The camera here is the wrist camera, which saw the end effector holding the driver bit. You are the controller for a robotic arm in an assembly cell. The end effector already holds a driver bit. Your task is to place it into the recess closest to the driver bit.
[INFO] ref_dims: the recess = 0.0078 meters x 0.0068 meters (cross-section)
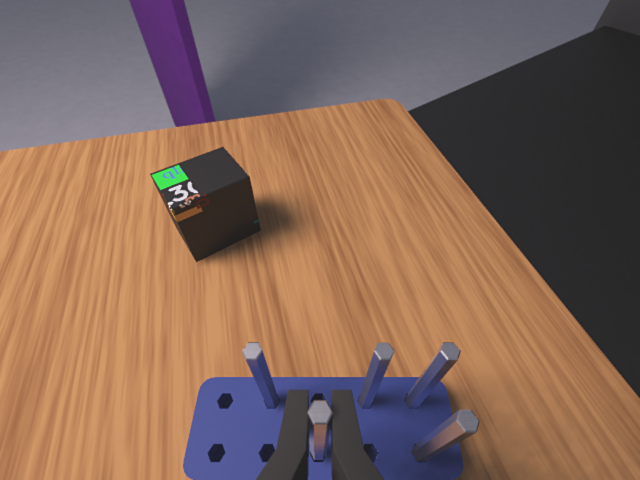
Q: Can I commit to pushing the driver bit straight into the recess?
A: Yes. It's lined up and straight, so slide it straight in.
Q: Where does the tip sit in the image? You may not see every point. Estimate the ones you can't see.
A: [318, 451]
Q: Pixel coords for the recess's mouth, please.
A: [318, 452]
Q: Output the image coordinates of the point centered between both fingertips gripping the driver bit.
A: [320, 407]
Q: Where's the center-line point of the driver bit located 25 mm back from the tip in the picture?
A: [319, 441]
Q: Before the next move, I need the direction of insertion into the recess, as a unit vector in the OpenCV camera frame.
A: [0.00, 0.64, 0.77]
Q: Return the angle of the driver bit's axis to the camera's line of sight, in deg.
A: 8
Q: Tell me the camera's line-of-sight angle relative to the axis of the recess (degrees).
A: 8
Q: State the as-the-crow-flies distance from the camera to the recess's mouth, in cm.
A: 18.0 cm
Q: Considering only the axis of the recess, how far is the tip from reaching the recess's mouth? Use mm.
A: Can't tell exactly from nearly end-on: about 0 to 16 mm. A side view would help.
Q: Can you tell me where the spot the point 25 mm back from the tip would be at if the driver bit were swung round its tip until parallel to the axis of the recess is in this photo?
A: [318, 441]
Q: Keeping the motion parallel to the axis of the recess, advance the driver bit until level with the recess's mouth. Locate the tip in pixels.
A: [318, 452]
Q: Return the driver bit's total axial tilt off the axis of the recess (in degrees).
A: 1
